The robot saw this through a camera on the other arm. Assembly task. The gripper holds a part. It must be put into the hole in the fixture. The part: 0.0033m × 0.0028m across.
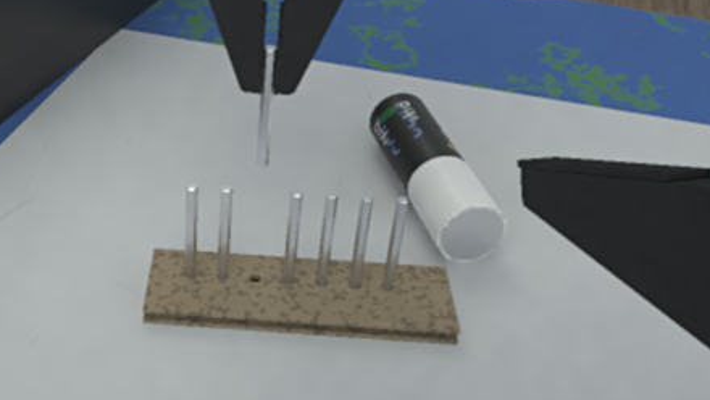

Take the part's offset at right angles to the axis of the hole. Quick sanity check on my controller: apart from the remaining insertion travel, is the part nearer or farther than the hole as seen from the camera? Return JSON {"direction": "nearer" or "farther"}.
{"direction": "farther"}

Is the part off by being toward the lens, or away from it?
Away from the lens, 1.9 mm.

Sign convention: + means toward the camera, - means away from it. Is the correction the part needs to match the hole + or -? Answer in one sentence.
The correction is +.
